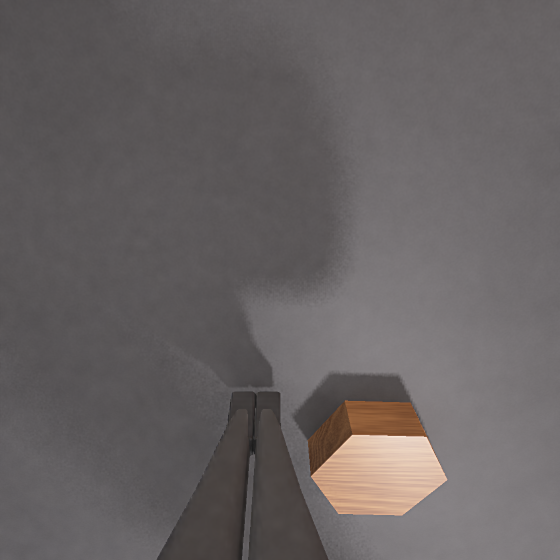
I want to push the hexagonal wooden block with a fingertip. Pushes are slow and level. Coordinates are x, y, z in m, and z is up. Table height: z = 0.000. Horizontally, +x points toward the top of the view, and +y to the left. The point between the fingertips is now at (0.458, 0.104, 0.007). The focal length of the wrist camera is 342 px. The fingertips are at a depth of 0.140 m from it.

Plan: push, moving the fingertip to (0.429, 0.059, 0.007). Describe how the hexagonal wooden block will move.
It slides along with almost no turn.

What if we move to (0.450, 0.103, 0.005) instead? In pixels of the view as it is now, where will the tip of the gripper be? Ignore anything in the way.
(260, 411)

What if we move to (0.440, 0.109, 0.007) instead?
(246, 430)
